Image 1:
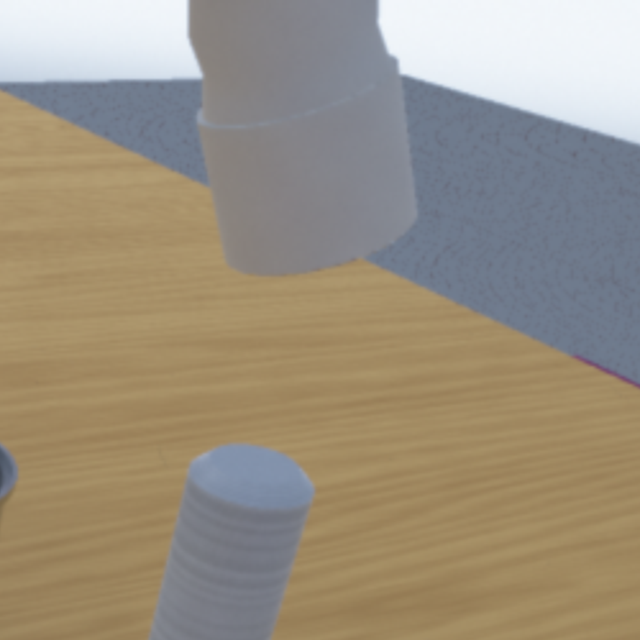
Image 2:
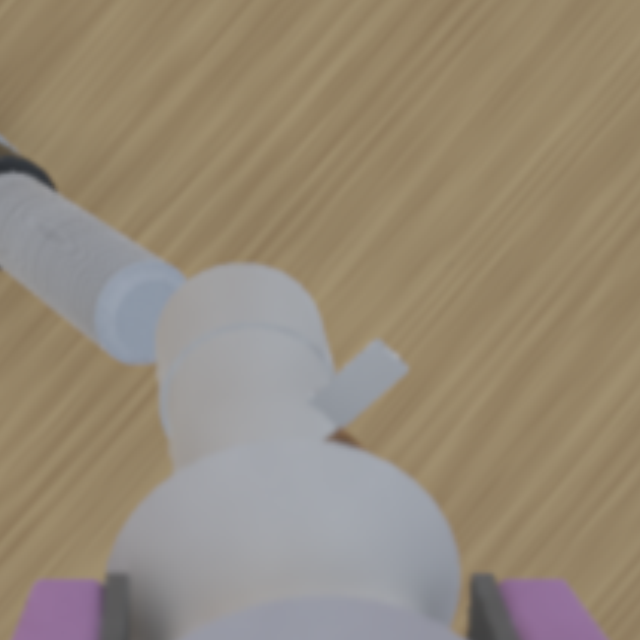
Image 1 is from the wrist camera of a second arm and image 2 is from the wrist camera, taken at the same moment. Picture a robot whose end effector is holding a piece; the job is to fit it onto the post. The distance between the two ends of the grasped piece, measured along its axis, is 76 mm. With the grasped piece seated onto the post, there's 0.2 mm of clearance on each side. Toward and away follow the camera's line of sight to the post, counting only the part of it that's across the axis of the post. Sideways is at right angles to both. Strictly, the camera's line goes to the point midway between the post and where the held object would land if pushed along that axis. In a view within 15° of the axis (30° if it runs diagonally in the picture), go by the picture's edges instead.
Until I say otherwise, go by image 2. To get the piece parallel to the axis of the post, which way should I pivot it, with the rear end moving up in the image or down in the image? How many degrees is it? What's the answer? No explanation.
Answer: Up, 7°
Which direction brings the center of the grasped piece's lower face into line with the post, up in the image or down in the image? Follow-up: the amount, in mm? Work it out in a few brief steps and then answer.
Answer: Leading end at (238, 338), post at (151, 317)
Gap along the axis ≈ 25.4 mm
Pushed straight on, it lands at (152, 281)
Its miss has a component of 36.4 px up in the image
Scale that way ≈ 7.25 px/mm
Offset = 36.4 / 7.25 = 5.0 mm
Answer: Down, 5.0 mm
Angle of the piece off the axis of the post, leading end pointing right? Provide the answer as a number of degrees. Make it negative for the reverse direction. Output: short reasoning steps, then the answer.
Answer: Leading end at (238, 338)
50 mm back along its center line: (279, 578)
If it were straight, that would be at (476, 498)
The difference has a component of 176.0 px left
At about 9.49 px/mm, that's 176.0 / 9.49 = 18.5 mm
Its rear end leans asin(18.5 / 50) = 22° that way, so its leading end points right
Answer: +22
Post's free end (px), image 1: (255, 463)
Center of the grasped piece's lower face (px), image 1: (318, 236)
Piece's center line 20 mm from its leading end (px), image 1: (288, 50)
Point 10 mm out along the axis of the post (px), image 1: (276, 383)
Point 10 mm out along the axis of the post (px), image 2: (182, 340)
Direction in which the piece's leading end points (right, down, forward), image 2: [-0.05, -0.49, 0.87]
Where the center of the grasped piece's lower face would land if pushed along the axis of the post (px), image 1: (262, 447)
